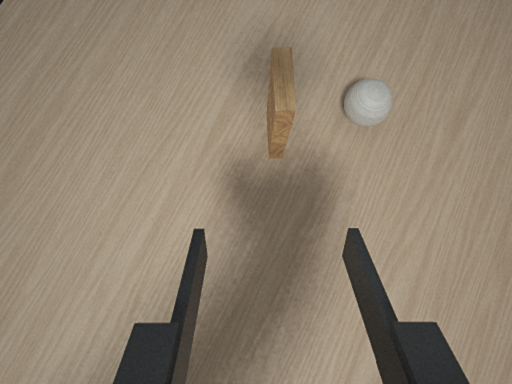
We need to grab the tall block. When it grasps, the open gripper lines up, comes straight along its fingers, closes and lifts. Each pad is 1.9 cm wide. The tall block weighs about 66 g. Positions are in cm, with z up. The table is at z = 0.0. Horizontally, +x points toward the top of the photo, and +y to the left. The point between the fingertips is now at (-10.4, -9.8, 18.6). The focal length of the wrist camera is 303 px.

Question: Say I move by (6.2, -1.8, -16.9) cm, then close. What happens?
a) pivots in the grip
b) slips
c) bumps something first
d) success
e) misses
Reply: e

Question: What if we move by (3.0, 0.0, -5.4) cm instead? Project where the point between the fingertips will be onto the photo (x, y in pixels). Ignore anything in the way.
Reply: (269, 201)

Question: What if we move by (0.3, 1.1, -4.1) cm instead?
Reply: (254, 239)

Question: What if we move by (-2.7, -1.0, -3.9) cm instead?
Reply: (288, 289)

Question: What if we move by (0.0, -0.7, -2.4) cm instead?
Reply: (285, 243)

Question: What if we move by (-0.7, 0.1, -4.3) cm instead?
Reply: (269, 255)

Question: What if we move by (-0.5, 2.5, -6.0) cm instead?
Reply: (234, 252)

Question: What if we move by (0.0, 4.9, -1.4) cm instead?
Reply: (183, 243)

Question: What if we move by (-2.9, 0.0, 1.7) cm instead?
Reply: (278, 309)
